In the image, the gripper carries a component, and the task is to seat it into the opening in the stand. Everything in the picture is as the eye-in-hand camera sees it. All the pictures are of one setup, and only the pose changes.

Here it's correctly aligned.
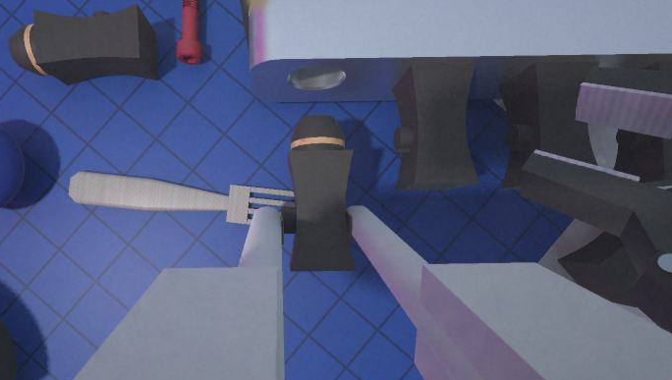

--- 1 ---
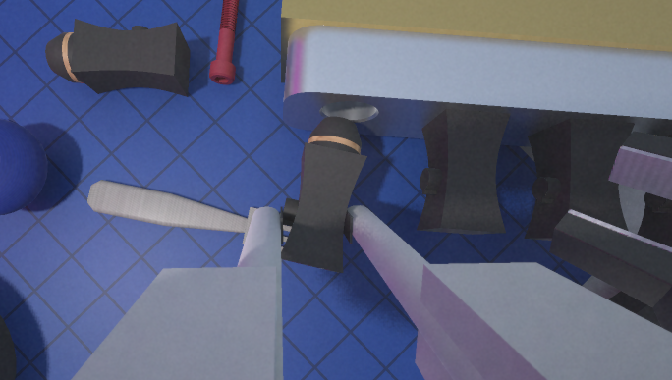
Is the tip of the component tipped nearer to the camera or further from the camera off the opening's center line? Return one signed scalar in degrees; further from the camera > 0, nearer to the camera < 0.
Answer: +4
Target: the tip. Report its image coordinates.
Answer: (339, 124)
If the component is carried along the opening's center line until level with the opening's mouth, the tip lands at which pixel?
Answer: (339, 114)

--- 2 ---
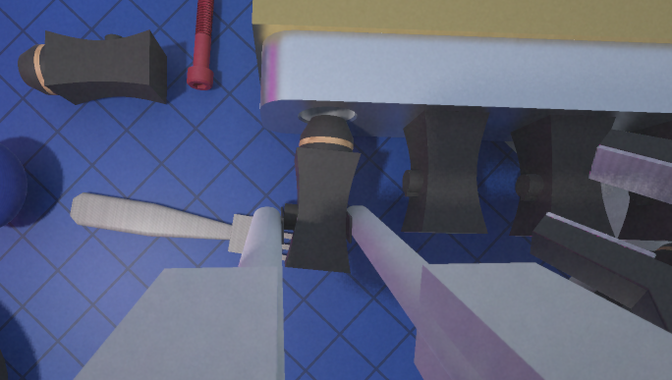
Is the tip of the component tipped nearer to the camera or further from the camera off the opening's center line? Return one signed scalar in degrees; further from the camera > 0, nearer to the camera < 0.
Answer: +1
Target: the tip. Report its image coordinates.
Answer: (328, 121)
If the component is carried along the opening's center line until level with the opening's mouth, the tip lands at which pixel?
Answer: (328, 118)

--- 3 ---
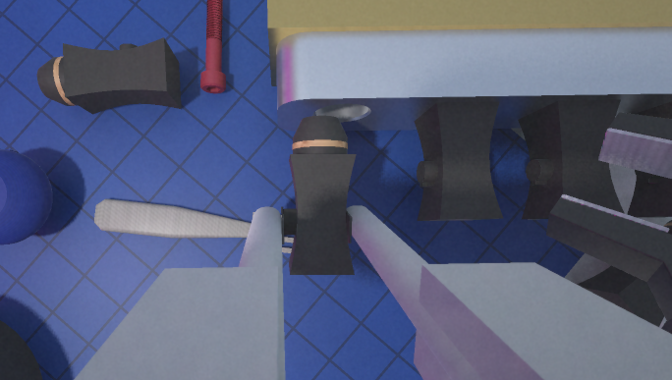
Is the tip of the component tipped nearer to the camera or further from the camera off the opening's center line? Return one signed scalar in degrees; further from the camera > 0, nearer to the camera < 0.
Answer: -5
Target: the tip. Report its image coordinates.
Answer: (320, 119)
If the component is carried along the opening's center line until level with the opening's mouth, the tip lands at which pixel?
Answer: (319, 108)

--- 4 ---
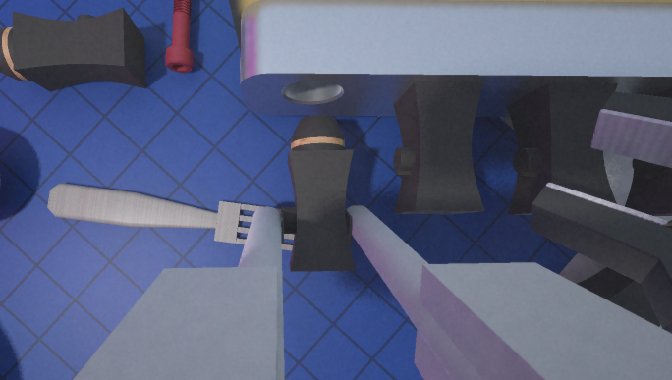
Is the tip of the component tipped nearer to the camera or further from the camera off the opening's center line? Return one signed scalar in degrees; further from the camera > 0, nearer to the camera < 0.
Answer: 0
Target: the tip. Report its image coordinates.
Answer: (317, 120)
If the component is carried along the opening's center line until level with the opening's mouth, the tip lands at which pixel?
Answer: (317, 102)

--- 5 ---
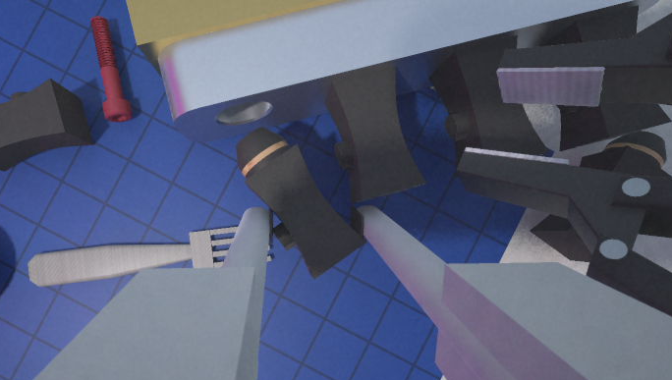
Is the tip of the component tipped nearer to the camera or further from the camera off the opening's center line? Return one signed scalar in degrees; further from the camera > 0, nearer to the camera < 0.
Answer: +1
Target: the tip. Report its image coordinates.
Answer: (250, 138)
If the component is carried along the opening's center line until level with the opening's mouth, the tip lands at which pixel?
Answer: (244, 116)

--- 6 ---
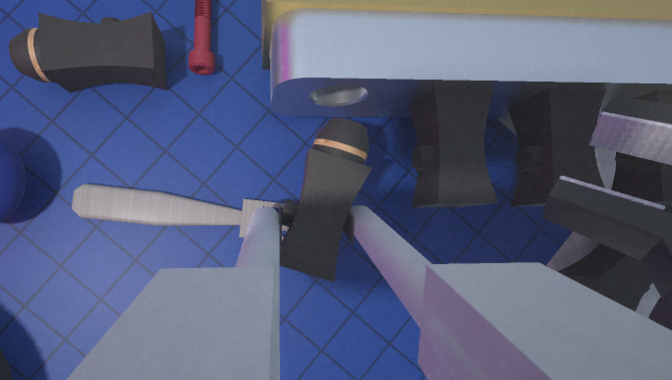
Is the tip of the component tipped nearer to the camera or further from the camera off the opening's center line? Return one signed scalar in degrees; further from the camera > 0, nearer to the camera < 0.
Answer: -3
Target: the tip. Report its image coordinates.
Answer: (348, 124)
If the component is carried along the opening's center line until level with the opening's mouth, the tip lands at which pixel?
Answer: (347, 92)

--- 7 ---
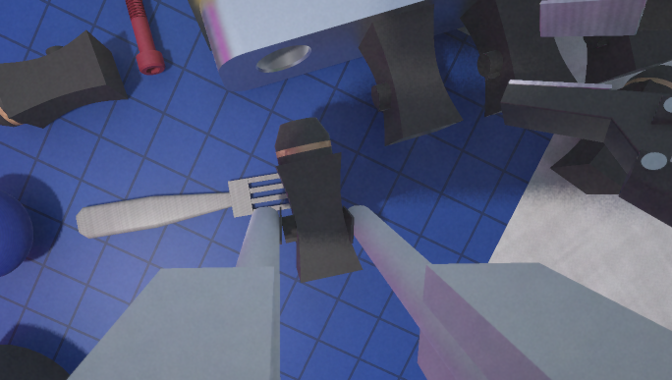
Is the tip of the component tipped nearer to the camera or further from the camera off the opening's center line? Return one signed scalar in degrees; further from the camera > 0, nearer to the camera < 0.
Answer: -4
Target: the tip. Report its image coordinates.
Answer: (297, 121)
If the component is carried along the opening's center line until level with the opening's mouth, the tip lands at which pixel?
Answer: (278, 51)
